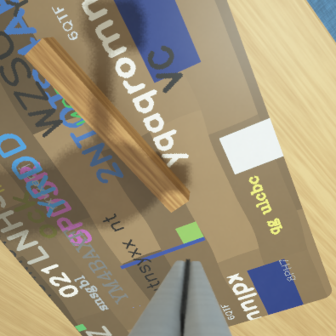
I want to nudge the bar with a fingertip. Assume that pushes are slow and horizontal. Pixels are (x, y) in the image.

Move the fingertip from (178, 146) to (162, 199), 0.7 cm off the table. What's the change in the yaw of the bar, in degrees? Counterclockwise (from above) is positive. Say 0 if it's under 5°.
-16
